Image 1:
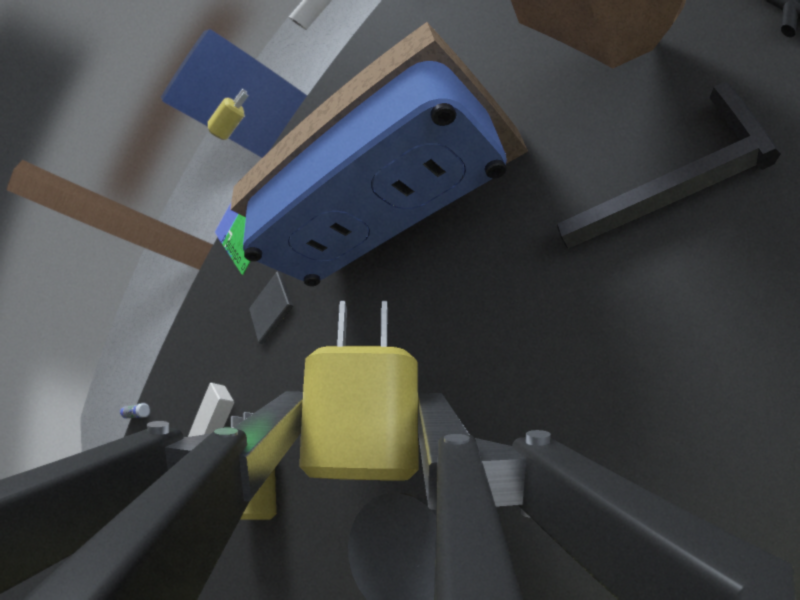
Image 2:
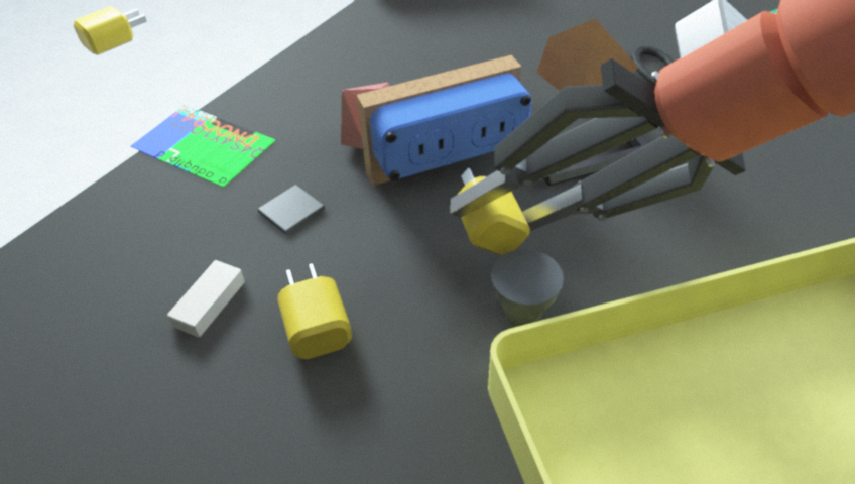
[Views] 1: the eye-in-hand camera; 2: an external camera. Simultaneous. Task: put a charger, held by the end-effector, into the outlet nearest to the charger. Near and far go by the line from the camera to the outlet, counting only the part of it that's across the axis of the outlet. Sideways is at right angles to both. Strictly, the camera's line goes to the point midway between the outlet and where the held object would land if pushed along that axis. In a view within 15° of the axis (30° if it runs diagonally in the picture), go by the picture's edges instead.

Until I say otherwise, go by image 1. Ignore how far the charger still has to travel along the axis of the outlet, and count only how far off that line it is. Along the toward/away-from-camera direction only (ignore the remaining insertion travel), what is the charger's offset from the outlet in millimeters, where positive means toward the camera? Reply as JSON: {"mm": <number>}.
{"mm": 8.1}

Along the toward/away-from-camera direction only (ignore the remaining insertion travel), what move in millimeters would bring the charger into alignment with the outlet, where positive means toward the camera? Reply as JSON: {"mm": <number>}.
{"mm": -8.1}
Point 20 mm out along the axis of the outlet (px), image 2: (444, 167)

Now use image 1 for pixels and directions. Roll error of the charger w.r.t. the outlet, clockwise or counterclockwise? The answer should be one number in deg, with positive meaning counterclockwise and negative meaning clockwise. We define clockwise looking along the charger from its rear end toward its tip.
-39

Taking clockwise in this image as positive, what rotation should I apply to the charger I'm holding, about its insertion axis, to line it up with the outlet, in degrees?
-39°

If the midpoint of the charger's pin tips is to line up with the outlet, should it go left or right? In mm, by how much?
Left, 10.4 mm
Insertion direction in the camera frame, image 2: [-0.38, -0.68, 0.63]
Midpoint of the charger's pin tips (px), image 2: (473, 176)

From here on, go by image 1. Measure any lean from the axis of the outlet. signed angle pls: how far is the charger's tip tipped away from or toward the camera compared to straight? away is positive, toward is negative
-5°

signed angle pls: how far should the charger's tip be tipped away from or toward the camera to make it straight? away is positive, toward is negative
+5°
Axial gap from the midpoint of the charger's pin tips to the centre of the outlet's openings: 32.8 mm
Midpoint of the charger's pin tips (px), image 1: (364, 304)
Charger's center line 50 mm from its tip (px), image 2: (500, 235)
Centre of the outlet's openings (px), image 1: (328, 237)
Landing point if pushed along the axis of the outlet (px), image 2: (451, 143)
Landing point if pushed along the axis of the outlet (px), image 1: (356, 221)
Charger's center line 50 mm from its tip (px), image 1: (359, 471)

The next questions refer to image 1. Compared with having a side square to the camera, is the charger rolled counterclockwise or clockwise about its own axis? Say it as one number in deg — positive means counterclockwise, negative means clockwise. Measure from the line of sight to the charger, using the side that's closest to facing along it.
5
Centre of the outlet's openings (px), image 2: (431, 147)
